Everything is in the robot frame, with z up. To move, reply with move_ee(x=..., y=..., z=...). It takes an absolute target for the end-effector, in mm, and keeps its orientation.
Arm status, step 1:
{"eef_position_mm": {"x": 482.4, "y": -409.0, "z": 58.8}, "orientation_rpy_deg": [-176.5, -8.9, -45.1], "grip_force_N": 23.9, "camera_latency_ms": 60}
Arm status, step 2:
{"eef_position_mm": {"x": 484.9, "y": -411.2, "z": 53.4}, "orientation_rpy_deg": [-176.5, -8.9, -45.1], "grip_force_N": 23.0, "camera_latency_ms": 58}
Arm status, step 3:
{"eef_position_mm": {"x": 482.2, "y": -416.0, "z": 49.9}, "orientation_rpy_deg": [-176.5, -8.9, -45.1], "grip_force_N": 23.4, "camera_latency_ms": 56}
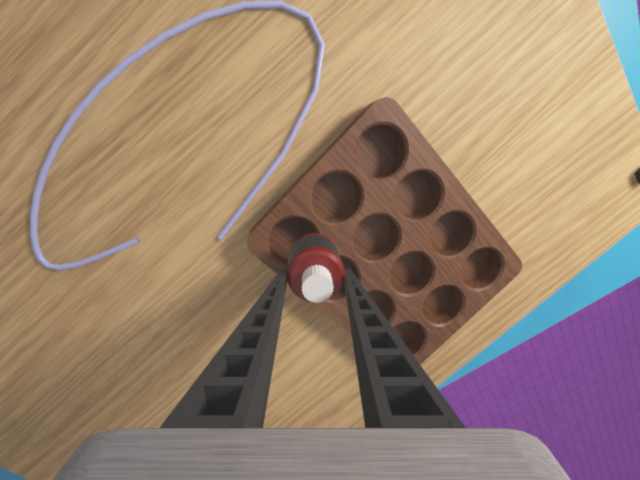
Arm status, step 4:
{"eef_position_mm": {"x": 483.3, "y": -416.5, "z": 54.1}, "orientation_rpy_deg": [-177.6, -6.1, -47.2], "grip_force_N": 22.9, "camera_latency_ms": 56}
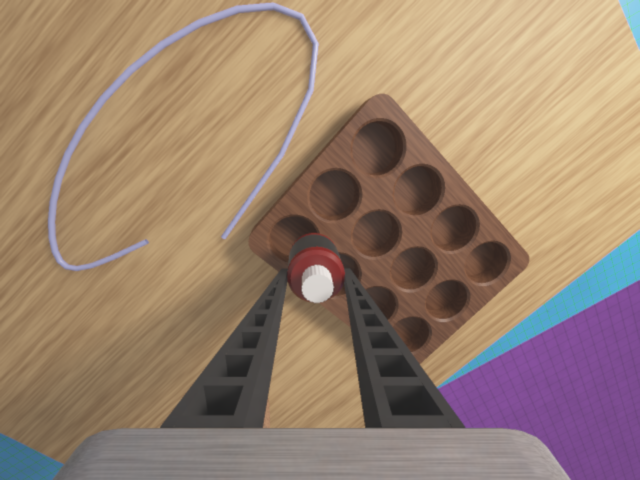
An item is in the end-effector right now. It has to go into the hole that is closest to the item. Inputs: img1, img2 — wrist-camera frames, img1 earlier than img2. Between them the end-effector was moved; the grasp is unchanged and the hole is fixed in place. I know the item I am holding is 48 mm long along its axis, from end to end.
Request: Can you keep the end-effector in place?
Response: move_ee(x=483.3, y=-416.5, z=54.1)

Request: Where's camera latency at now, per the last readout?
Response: 56 ms
